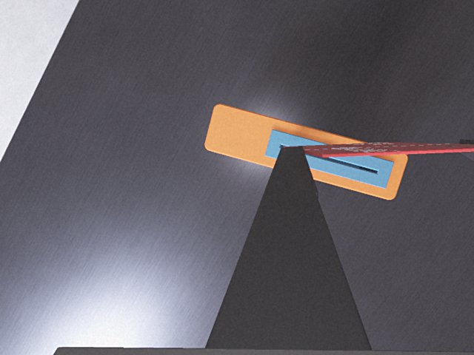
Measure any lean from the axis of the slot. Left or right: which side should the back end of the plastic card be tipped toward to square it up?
Left

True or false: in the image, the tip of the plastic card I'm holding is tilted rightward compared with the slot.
False

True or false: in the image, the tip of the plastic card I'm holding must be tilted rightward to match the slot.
True

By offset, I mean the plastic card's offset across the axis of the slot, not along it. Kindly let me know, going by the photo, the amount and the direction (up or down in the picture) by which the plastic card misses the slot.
Up, 7.5 mm

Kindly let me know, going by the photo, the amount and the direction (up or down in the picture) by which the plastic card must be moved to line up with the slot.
Down, 7.5 mm

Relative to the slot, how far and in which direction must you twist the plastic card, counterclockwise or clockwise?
Twist it 17.5° clockwise.

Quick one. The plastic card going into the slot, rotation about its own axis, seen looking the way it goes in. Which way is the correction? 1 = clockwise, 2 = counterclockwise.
1

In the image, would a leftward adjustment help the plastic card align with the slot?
Yes
